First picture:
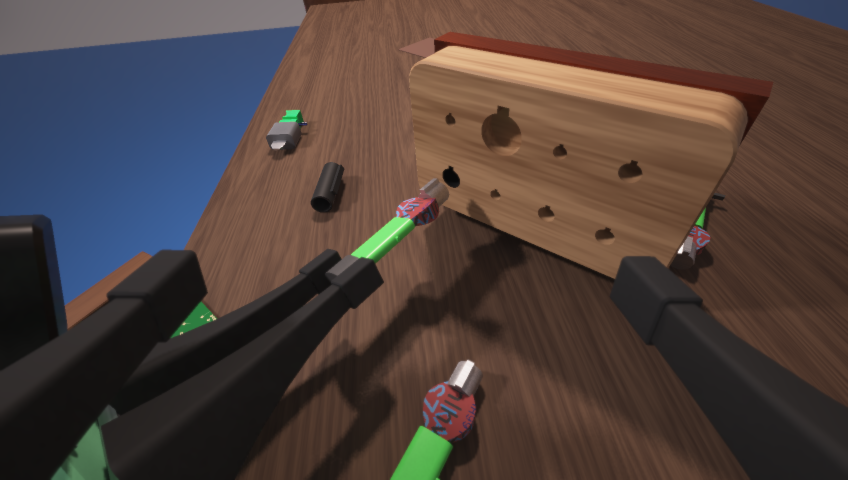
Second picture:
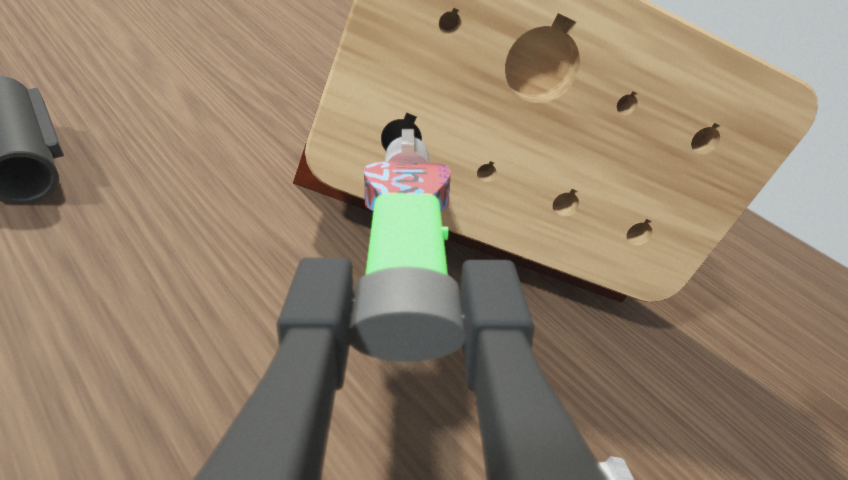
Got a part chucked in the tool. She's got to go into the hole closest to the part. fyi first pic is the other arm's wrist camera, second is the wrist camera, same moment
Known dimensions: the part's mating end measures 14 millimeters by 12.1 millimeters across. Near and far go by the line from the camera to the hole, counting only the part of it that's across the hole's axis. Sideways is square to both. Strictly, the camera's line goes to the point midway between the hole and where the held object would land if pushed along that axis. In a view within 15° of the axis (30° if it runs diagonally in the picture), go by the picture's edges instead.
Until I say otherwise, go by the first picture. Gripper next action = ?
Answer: Twist the part 21.6° clockwise, as seen from its rear end. Shift the part 1.4 mm toward the top of the picture and 1.3 mm further from the camera. Then slide it straight in.
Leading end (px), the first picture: [440, 190]
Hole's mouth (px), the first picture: [451, 178]
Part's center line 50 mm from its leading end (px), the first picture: [379, 244]
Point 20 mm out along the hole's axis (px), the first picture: [430, 196]
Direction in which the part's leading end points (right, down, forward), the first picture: [0.61, -0.59, 0.54]
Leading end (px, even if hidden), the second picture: [407, 156]
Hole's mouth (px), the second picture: [401, 139]
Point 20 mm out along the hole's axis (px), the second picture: [400, 163]
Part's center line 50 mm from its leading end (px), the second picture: [406, 247]
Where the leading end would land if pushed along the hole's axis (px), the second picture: [407, 140]
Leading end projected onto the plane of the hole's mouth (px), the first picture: [453, 179]
